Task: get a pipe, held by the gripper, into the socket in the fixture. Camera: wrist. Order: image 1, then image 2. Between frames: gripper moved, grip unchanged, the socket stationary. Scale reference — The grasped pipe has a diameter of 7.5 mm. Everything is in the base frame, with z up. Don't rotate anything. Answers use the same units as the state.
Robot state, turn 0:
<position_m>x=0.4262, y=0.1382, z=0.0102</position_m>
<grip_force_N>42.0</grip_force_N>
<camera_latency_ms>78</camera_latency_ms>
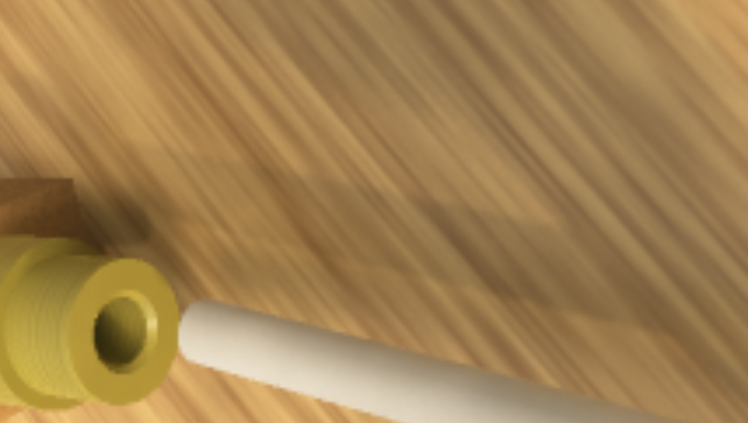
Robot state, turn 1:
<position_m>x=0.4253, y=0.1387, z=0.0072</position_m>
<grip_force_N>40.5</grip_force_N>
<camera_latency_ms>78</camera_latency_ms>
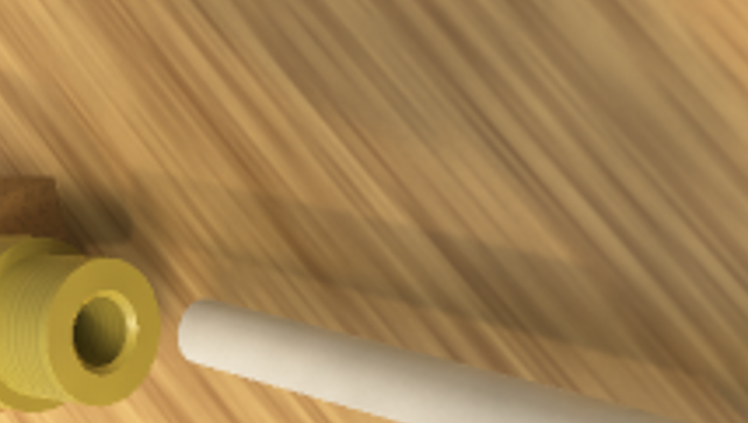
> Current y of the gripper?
0.1387
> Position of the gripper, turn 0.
x=0.4262, y=0.1382, z=0.0102
